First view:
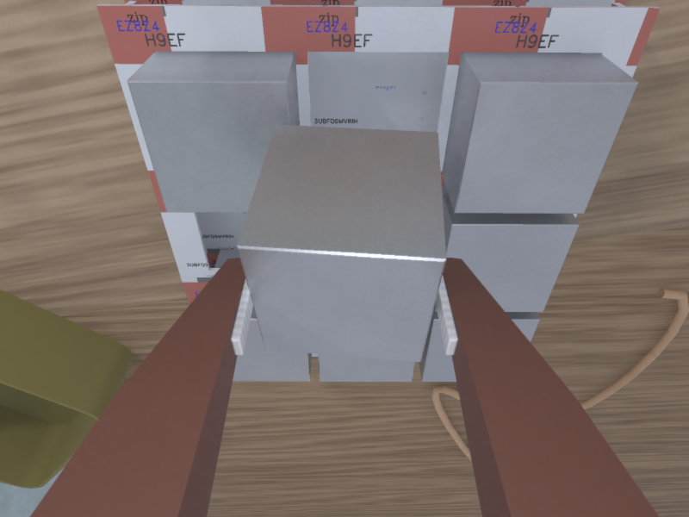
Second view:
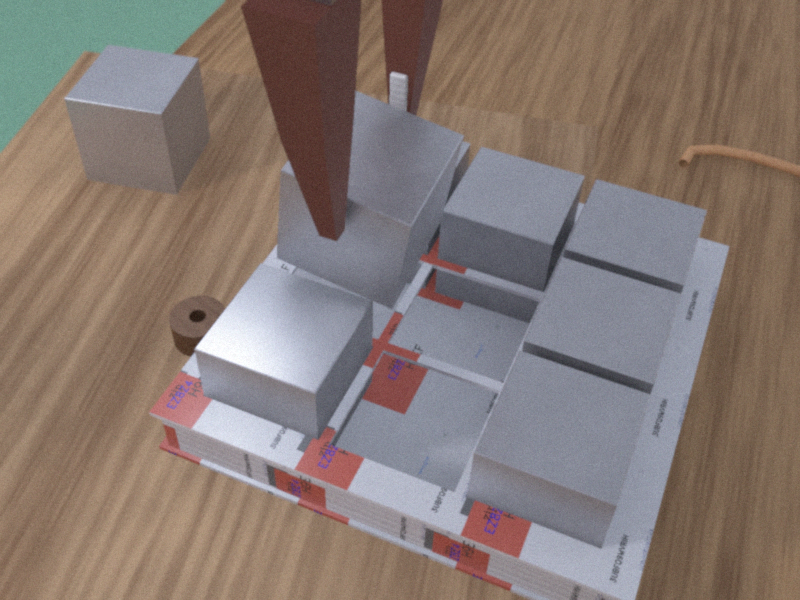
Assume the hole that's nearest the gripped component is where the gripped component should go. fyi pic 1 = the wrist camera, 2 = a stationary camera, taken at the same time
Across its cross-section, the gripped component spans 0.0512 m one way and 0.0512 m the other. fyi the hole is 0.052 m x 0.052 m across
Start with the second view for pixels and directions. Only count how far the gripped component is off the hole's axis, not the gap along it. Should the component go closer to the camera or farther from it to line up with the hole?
Farther
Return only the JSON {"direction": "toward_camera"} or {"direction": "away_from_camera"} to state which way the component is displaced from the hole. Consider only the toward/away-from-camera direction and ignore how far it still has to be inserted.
{"direction": "toward_camera"}
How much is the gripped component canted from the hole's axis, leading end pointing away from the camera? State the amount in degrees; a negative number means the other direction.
9
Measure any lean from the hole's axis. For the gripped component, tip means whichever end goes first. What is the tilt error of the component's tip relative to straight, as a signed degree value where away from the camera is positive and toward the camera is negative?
+9°
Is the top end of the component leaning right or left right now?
Right
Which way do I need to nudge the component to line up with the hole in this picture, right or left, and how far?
Left, 5.3 mm
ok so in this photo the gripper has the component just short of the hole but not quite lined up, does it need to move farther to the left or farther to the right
farther to the left
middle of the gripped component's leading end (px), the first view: (355, 189)
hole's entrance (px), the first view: (374, 119)
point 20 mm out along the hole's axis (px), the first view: (377, 142)
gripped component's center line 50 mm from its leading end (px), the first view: (342, 304)
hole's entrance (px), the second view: (349, 281)
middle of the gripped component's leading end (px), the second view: (360, 240)
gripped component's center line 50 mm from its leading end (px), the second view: (374, 157)
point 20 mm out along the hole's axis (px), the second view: (348, 249)
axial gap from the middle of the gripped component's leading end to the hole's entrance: 36.6 mm
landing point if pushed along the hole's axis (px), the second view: (361, 300)
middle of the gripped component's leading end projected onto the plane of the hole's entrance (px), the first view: (353, 142)
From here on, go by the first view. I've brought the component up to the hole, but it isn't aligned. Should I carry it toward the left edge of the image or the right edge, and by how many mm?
The right edge, 9.3 mm
